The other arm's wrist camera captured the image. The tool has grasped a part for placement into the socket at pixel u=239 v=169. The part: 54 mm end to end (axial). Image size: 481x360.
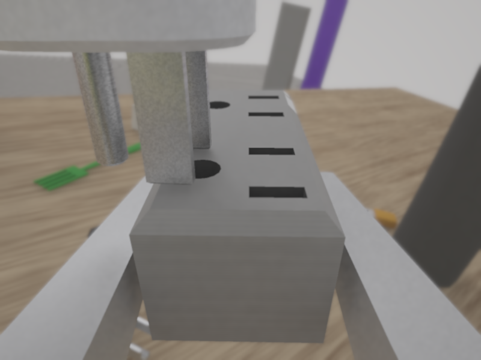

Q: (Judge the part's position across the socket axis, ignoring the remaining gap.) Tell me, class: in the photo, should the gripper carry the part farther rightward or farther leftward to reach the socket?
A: It should carry it farther rightward.
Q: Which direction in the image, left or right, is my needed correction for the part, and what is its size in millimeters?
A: Right, 13 mm
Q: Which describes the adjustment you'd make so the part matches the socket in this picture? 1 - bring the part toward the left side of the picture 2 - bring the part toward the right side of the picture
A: 2
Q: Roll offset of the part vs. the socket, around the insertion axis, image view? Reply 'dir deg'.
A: cw 4
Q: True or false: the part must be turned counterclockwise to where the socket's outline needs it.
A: True
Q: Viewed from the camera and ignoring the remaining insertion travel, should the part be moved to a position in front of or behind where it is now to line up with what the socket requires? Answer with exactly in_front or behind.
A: in_front
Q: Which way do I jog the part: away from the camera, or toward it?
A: toward
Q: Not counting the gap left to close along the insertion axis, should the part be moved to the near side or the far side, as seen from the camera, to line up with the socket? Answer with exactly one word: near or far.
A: near
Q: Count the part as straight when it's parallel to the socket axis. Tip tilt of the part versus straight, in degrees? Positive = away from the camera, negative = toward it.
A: -3°
